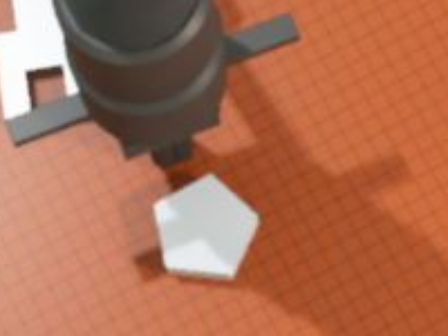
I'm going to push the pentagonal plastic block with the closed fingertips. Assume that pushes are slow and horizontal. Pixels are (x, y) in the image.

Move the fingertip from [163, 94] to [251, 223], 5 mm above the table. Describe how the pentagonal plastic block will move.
It slides, and turns clockwise by about 50° (seen from above).
